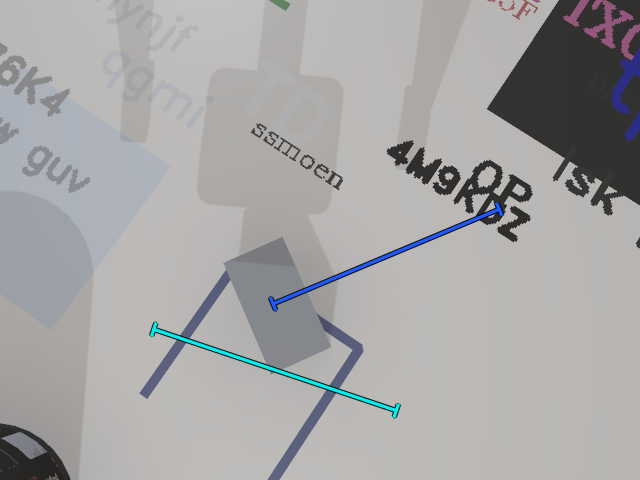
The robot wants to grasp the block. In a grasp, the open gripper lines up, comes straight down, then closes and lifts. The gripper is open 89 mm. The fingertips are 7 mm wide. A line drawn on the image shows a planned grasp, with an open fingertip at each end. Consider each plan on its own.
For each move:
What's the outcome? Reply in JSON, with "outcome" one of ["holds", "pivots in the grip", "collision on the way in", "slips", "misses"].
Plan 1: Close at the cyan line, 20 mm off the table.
{"outcome": "slips"}
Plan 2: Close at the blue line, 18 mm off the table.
{"outcome": "collision on the way in"}
